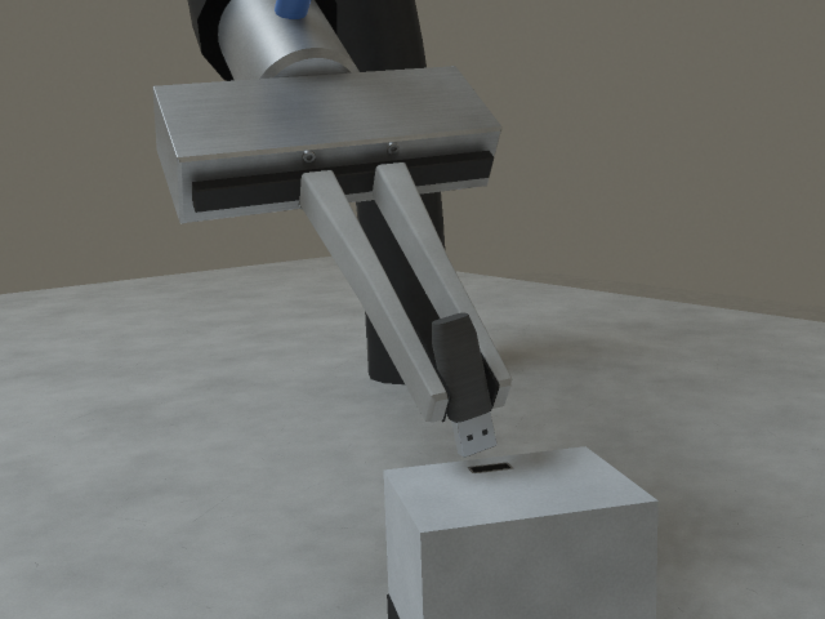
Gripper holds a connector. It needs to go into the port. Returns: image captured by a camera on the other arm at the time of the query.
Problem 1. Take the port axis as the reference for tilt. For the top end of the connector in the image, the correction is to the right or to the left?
right
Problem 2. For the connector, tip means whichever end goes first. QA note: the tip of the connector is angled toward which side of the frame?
Right
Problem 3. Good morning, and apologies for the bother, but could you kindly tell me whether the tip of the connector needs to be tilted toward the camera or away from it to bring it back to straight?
Toward
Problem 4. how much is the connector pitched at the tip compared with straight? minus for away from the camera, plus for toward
-3.3°
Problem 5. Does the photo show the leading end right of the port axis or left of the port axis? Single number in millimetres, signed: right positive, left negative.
-3.9
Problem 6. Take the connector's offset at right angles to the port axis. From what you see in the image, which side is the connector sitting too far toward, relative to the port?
The left
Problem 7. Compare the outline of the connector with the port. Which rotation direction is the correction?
Clockwise
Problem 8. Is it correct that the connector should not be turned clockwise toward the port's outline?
No
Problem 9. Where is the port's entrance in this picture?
[490, 467]
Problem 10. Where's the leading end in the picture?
[477, 449]
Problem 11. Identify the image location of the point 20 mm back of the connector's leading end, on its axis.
[465, 390]
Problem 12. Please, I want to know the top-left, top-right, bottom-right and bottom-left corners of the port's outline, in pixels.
[469, 467], [506, 463], [511, 468], [474, 472]
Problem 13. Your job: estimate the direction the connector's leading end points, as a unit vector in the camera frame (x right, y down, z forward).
[0.21, 0.95, 0.22]
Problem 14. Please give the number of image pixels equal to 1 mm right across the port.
3.2
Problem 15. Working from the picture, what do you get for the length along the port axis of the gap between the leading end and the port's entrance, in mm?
6.4
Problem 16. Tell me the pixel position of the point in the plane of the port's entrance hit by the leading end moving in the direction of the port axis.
[478, 469]
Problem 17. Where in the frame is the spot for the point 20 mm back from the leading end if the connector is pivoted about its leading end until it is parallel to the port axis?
[476, 388]
